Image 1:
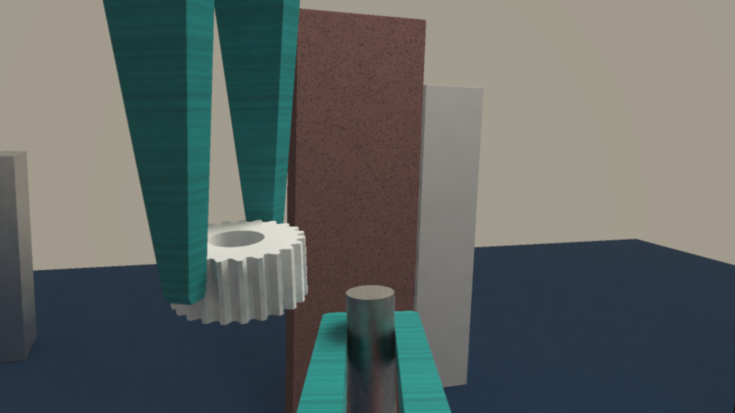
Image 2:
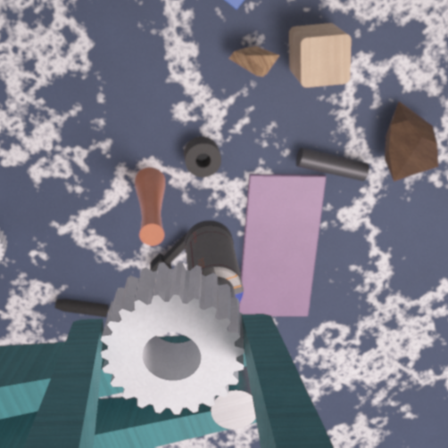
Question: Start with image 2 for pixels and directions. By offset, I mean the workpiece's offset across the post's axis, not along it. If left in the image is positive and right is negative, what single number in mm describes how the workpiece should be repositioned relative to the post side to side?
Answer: -11.5 mm
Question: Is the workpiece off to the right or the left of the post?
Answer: It's off to the left.
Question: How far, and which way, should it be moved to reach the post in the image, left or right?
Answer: 11.5 mm right
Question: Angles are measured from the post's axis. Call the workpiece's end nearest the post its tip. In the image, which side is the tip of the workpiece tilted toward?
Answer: Right
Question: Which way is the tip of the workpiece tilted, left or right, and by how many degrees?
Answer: Right, 5 degrees
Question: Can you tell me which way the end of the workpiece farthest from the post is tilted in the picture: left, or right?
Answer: Left
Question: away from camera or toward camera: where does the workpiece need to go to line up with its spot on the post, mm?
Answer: away from camera, 27.7 mm
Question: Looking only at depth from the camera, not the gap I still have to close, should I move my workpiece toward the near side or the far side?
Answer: Toward the far side.
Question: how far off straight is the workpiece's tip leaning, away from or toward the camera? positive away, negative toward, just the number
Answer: -2°
